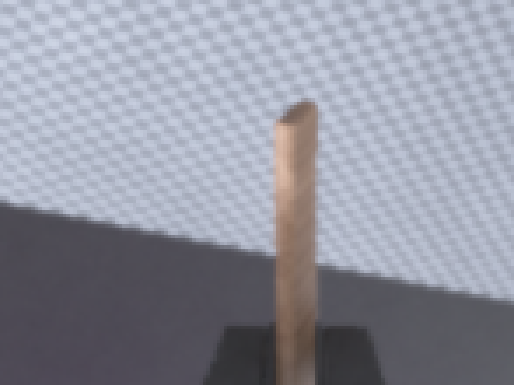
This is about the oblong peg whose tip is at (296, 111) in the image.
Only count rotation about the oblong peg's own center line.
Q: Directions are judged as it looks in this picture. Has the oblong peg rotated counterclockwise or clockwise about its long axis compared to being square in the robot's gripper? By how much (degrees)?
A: clockwise, 20°
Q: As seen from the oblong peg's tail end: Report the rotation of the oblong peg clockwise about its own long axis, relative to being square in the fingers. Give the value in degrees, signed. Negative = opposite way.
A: -20
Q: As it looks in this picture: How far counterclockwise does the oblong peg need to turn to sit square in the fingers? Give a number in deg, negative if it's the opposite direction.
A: 20
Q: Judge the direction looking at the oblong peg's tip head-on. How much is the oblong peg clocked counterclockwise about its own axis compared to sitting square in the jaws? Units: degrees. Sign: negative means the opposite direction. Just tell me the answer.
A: -20
